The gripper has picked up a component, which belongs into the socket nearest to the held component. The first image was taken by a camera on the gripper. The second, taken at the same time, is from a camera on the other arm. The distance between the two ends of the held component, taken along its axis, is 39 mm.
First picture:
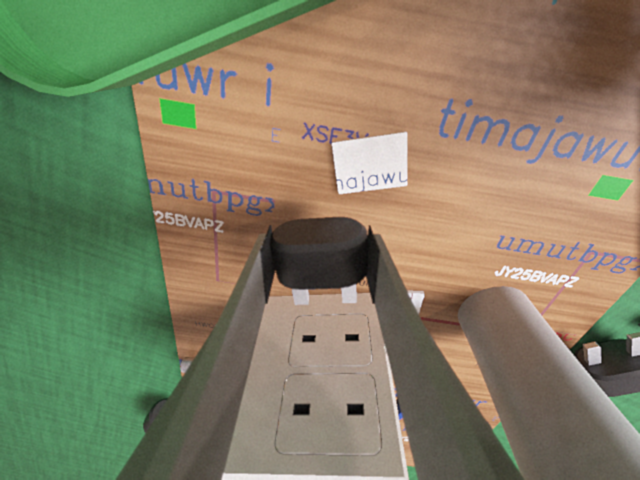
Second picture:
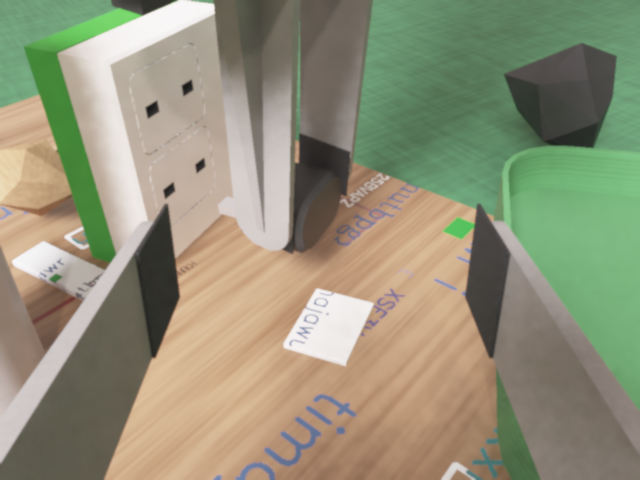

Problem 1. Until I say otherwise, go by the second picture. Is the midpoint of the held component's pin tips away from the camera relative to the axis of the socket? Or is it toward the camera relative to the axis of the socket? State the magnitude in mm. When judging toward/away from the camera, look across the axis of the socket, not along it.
away, 0.1 mm
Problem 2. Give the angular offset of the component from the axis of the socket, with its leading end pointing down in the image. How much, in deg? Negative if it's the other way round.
0
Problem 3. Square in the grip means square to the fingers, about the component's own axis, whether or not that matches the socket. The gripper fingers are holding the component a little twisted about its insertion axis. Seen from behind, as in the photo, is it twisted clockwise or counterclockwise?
Clockwise
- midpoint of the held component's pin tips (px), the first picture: (325, 301)
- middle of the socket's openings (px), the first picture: (330, 338)
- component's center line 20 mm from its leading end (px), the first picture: (321, 267)
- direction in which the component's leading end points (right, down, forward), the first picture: [0.10, 0.84, 0.53]
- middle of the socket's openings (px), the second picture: (185, 177)
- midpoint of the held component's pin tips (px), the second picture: (237, 190)
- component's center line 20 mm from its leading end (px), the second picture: (280, 201)
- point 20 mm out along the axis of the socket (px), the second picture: (225, 187)
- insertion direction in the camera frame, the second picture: [-0.91, -0.24, 0.35]
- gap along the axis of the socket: 25.4 mm
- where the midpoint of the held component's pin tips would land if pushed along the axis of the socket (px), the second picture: (185, 177)
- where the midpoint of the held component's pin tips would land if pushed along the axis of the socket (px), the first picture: (330, 338)
